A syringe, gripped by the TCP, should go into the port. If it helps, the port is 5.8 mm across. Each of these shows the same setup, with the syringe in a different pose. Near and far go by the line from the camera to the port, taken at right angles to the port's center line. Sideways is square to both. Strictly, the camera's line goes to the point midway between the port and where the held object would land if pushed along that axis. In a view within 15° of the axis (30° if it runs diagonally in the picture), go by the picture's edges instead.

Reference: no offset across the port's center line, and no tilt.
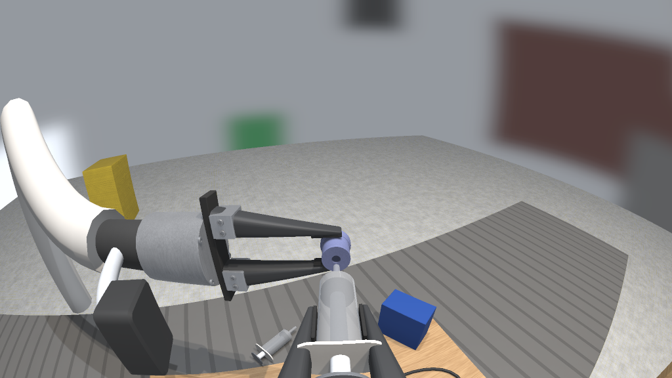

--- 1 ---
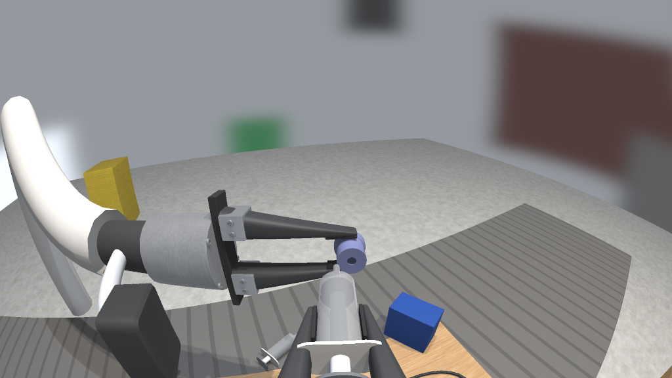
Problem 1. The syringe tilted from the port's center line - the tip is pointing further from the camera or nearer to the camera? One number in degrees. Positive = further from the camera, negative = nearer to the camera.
-1
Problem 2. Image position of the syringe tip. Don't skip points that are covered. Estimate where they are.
[336, 266]
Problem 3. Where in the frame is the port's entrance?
[351, 261]
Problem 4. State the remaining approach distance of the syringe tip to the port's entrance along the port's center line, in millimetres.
2.7 mm

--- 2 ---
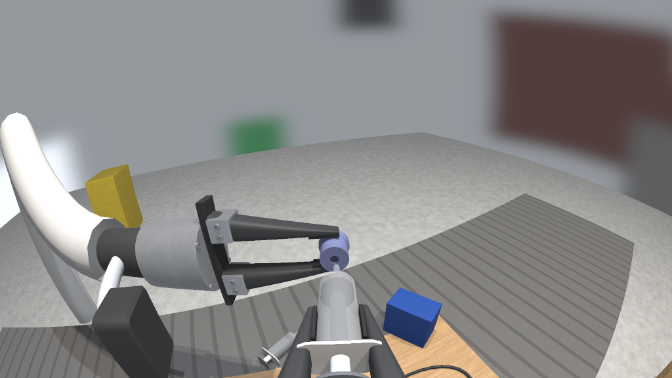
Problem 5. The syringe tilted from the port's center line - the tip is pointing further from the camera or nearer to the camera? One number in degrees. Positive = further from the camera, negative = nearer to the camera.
0
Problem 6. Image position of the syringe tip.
[336, 266]
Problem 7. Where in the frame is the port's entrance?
[334, 259]
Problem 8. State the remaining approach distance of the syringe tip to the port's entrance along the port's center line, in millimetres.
6.7 mm

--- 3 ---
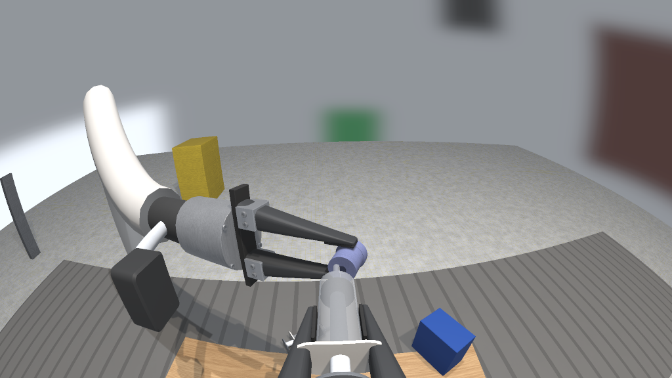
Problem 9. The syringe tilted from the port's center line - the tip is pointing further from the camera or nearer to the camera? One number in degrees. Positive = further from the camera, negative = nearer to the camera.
10
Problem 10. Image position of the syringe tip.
[336, 266]
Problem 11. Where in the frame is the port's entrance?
[341, 269]
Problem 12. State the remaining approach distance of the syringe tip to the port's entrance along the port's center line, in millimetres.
2.6 mm

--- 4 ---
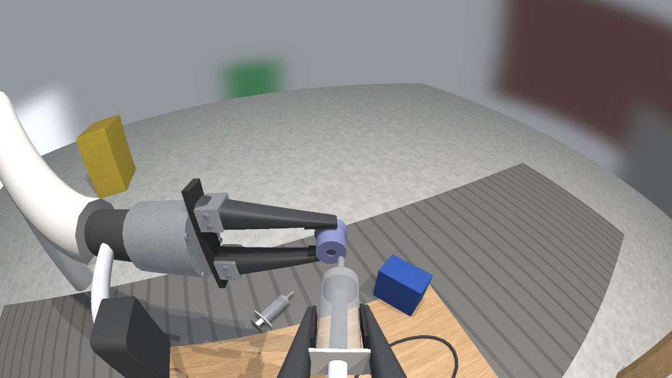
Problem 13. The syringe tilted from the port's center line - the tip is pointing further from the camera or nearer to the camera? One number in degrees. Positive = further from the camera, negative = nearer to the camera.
4
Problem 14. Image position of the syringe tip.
[340, 258]
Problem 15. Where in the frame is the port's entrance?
[331, 253]
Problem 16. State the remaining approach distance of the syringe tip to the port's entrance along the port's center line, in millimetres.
2.4 mm

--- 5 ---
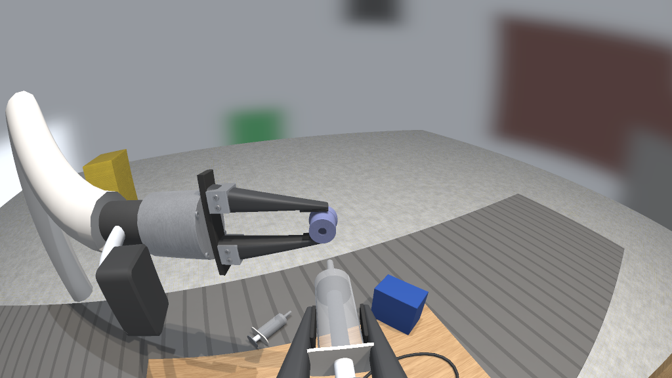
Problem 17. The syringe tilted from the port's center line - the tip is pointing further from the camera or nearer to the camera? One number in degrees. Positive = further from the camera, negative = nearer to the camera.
-3
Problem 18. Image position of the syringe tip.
[329, 261]
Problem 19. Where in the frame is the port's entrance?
[322, 231]
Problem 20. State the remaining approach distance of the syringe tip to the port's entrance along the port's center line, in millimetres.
26.6 mm

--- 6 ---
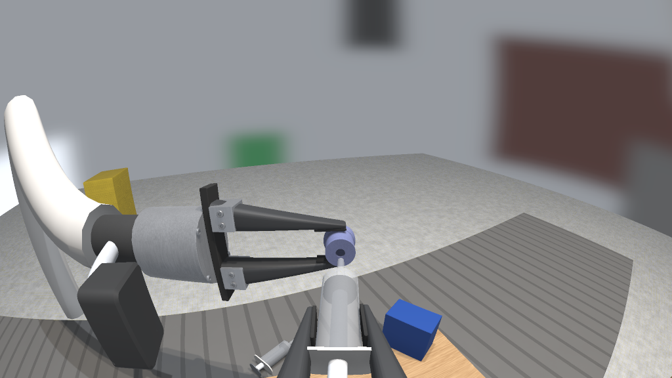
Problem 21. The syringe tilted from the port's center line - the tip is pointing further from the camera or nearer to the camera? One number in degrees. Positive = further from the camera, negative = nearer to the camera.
-10
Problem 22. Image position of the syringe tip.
[340, 260]
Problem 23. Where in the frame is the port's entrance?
[340, 253]
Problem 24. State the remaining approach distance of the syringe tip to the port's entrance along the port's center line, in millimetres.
3.2 mm

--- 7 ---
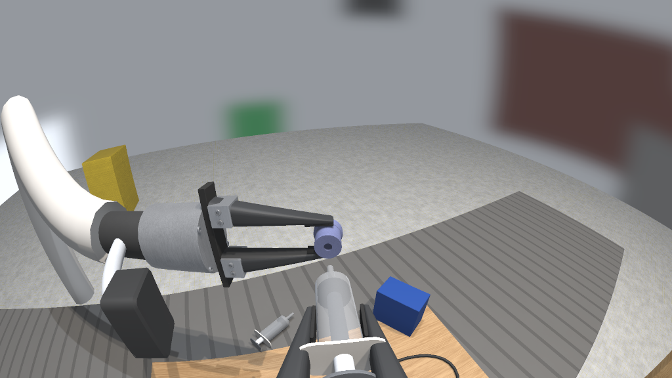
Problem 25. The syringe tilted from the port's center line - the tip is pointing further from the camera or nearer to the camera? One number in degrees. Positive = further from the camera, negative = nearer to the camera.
4
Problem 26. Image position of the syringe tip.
[330, 267]
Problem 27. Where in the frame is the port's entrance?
[327, 247]
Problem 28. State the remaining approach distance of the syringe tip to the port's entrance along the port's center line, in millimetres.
19.9 mm
